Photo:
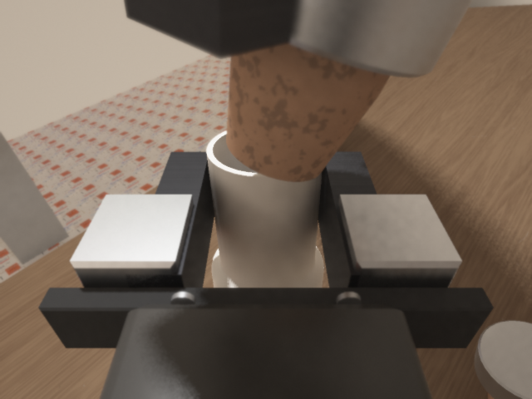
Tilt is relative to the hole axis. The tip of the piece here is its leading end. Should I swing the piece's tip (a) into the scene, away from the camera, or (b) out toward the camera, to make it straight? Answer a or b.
b
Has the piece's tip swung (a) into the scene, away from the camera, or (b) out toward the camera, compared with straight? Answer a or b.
a
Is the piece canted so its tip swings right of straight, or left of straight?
Left
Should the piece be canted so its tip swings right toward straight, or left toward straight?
Right
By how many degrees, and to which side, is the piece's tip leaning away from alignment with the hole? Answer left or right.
18 degrees, left
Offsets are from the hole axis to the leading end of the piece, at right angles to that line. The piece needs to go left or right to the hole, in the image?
Left
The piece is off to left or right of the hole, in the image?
Right
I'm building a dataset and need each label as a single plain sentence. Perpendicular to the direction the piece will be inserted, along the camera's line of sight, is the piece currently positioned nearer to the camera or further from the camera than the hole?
It is positioned nearer to the camera.
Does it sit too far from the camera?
No.
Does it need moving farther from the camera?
Yes.
